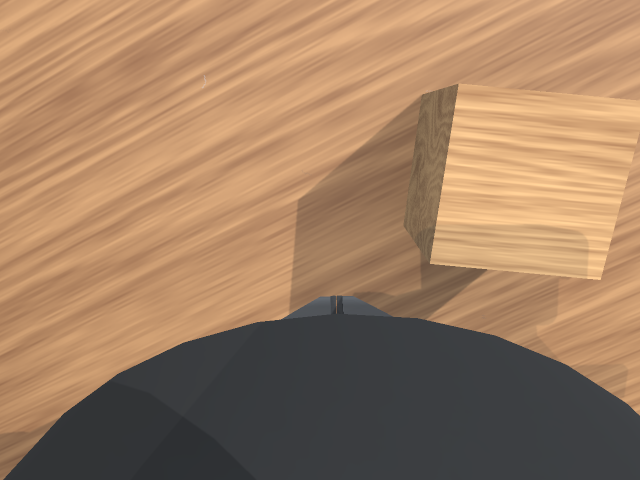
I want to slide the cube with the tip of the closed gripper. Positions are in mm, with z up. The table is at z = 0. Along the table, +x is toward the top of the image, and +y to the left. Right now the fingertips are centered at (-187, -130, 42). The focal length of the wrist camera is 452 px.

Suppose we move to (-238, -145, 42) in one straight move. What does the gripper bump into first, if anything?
Nothing

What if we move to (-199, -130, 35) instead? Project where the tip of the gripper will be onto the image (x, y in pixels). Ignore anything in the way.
(336, 334)

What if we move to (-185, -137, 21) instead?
(359, 278)

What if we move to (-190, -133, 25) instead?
(345, 296)

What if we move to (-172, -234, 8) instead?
(630, 232)

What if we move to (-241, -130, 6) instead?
(334, 396)

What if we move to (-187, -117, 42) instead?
(293, 308)

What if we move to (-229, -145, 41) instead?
(382, 427)
